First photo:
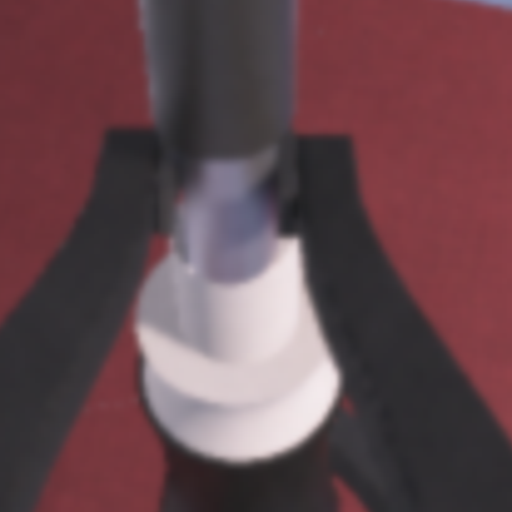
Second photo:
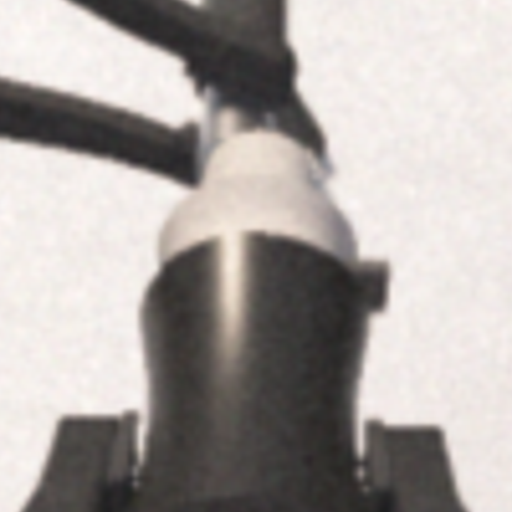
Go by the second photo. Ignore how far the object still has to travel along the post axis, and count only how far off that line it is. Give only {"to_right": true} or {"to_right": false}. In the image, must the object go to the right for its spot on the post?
{"to_right": false}
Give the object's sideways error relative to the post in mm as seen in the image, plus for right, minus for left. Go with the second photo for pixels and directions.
+4.0 mm
